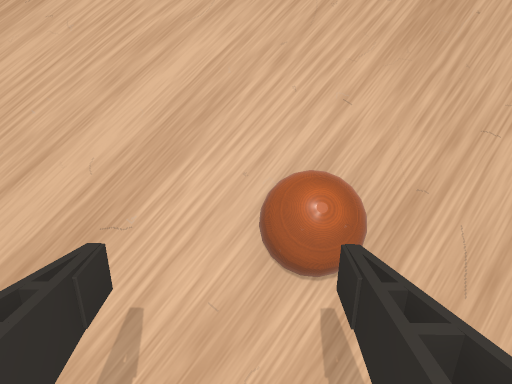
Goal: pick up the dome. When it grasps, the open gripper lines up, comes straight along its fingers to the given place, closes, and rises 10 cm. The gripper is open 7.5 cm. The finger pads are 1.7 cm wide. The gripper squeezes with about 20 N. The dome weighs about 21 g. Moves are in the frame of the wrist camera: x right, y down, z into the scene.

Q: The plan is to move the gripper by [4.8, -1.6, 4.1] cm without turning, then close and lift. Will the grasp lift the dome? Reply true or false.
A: true

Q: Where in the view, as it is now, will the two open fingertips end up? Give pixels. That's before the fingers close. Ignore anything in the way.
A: [255, 209] and [420, 210]

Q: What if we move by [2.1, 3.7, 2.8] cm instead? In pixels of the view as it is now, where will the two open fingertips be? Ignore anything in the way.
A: [190, 341] and [371, 341]

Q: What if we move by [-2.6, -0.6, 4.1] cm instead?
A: [92, 232] and [259, 232]
